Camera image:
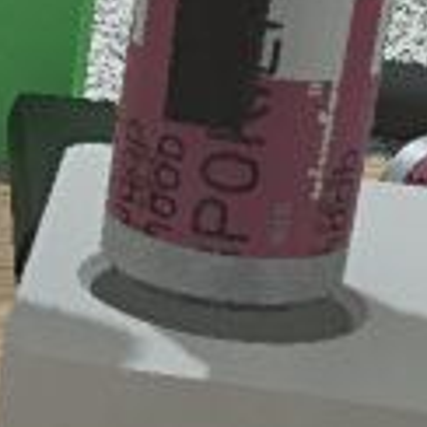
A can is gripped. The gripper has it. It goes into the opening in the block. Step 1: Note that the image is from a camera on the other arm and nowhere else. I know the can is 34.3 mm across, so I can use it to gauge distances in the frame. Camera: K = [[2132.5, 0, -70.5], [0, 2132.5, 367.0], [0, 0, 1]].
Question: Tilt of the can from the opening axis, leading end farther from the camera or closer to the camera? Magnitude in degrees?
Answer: 0 deg
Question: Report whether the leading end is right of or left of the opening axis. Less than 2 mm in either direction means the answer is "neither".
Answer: neither
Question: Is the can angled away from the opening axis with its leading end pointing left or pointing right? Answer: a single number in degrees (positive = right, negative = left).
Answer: 0
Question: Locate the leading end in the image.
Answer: (219, 274)
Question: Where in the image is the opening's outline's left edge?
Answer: (92, 270)
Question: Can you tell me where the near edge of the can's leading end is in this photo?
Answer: (213, 308)
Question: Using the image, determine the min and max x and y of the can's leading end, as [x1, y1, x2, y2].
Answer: [112, 239, 325, 312]
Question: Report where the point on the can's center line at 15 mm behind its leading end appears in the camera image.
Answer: (235, 172)
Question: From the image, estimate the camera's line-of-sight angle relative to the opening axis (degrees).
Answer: 72
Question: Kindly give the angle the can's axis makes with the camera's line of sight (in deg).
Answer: 72
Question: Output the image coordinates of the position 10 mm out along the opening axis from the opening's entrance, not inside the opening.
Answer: (233, 223)
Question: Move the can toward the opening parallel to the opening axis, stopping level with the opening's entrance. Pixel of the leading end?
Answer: (216, 290)
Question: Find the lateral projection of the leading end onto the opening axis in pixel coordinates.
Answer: (225, 273)
